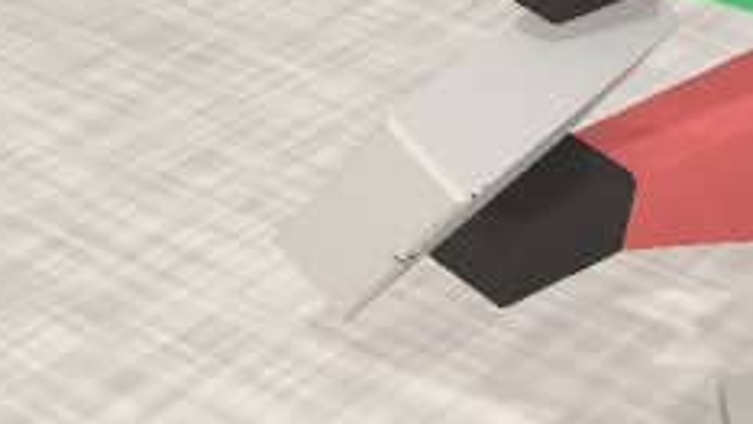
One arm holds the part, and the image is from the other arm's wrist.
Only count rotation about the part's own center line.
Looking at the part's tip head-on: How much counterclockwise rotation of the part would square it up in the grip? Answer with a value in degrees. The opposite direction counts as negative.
29
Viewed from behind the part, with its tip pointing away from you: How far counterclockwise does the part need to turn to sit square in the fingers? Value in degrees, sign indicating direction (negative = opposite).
-29
